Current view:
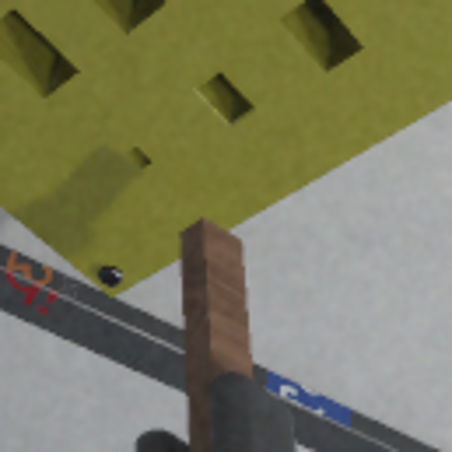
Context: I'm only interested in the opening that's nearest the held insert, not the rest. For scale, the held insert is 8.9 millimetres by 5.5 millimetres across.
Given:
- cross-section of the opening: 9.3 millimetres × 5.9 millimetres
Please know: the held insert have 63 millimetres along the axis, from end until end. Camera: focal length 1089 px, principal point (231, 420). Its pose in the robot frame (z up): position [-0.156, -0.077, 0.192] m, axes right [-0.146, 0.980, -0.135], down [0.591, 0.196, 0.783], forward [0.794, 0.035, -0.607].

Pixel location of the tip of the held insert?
(211, 234)
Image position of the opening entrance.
(224, 99)
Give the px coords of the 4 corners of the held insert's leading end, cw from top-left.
(179, 231), (203, 214), (242, 238), (218, 253)
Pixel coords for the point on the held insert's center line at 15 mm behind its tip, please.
(215, 310)
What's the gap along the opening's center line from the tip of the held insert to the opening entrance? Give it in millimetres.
36.0 mm
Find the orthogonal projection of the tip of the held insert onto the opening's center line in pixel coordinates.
(194, 233)
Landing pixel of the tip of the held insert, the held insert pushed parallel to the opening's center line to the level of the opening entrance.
(239, 101)
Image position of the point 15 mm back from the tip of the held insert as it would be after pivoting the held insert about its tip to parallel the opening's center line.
(196, 300)
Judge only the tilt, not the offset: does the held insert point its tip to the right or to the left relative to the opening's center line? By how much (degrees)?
12 degrees left
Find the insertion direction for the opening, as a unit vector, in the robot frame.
[0.00, 0.00, -1.00]
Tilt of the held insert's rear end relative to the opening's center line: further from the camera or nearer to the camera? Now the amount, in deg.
7 degrees further
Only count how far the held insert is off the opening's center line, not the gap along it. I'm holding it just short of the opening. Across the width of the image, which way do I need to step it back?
To the left.
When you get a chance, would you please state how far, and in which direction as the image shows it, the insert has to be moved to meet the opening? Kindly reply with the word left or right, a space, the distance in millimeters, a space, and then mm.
left 2.7 mm
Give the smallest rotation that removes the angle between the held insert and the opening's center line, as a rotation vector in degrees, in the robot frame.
[12, -7, 0]
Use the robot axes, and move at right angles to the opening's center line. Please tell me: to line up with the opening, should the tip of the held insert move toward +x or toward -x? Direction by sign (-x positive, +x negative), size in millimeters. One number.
-0.4
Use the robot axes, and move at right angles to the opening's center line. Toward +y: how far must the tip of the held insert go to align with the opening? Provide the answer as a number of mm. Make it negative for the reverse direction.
-2.8
